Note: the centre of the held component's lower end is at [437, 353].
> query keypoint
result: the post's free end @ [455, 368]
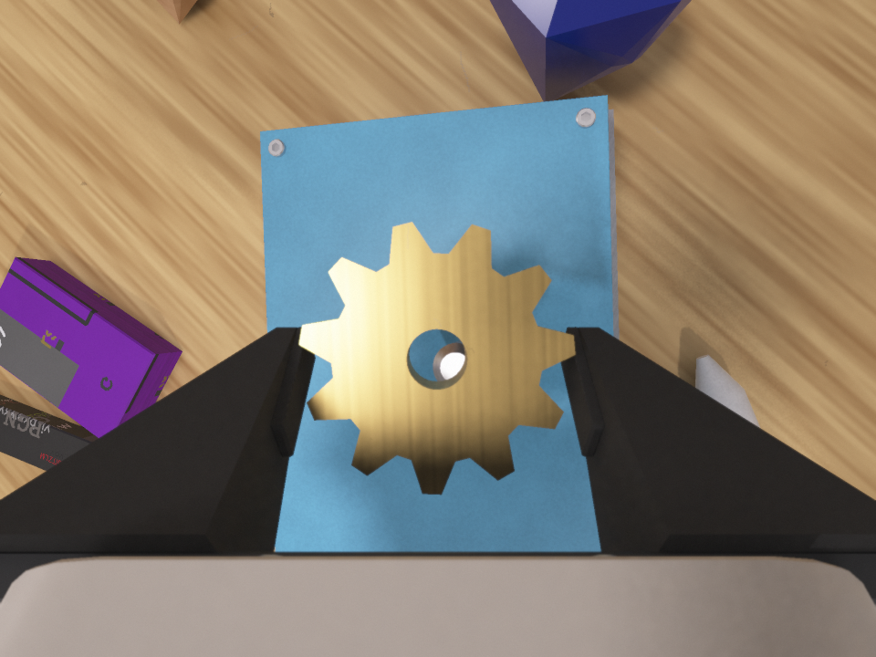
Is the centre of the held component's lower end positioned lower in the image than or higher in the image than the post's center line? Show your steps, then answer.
Leading end at [437, 353], post at [455, 368]
Gap along the axis ≈ 6.6 mm
Pushed straight on, it lands at [443, 351]
Its miss has a component of 16.5 px toward the top of the picture
Scale that way ≈ 4.81 px/mm
Offset = 16.5 / 4.81 = 3.4 mm
Answer: higher

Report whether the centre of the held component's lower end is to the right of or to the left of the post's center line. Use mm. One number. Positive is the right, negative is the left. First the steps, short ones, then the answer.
Leading end at [437, 353], post at [455, 368]
Gap along the axis ≈ 6.6 mm
Pushed straight on, it lands at [443, 351]
Its miss has a component of 12.4 px to the left
Scale that way ≈ 4.76 px/mm
Offset = 12.4 / 4.76 = 2.6 mm
Answer: -2.6

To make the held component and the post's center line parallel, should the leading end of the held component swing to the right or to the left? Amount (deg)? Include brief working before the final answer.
Leading end at [437, 353]
10 mm back along its center line: [437, 360]
If it were straight, that would be at [426, 357]
The difference has a component of 10.3 px to the right
At about 5.55 px/mm, that's 10.3 / 5.55 = 1.9 mm
Its back end leans asin(1.9 / 10) = 11° that way, so its leading end points to the left
Answer: right, 11°
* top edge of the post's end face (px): [455, 353]
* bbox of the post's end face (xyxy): [440, 353, 470, 383]
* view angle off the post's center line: 11°
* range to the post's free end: 10.9 cm
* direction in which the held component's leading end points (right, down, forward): [0.00, -0.06, 1.00]
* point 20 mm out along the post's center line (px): [437, 379]
